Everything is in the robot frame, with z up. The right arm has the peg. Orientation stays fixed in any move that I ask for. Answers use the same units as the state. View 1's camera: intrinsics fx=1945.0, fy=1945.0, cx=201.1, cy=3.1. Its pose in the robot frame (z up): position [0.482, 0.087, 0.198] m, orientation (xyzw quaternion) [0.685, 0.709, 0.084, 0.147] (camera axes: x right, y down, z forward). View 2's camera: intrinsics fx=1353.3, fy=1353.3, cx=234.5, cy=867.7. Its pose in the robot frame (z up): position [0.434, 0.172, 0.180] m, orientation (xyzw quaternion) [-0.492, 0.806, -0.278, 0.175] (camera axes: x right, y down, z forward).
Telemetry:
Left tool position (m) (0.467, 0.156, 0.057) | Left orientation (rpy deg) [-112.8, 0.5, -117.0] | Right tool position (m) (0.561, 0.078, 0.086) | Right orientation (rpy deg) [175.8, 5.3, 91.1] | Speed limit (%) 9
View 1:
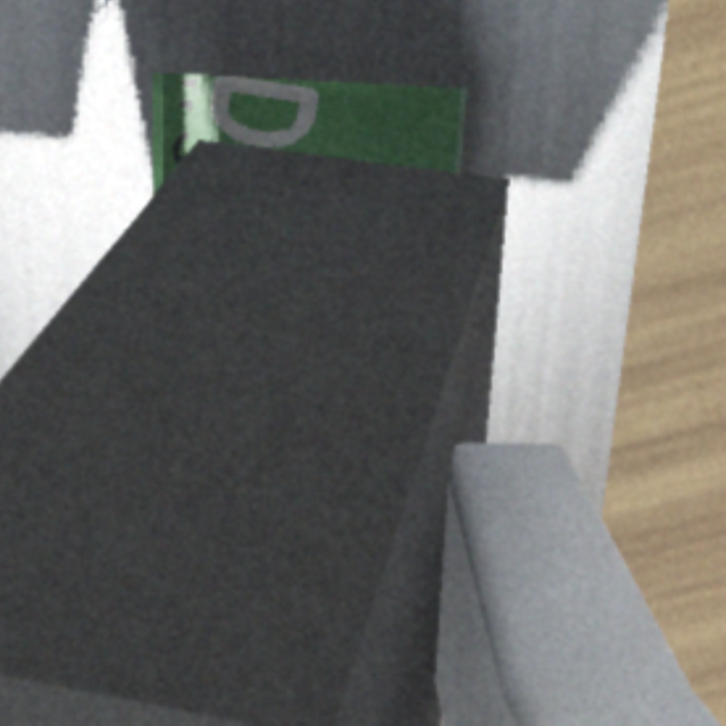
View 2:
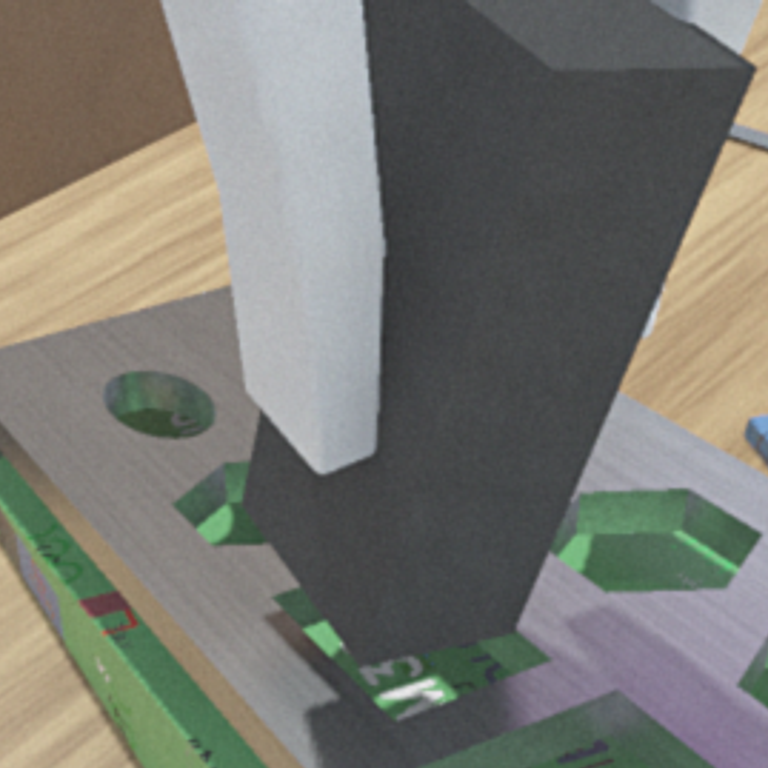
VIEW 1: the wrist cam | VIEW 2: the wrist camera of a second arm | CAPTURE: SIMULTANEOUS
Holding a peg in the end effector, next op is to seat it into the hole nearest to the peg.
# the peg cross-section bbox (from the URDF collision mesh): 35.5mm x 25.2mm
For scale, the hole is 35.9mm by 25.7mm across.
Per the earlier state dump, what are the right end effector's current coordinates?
(0.561, 0.078, 0.086)

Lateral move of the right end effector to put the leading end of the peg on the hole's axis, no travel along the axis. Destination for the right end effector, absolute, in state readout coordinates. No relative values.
(0.558, 0.075, 0.086)
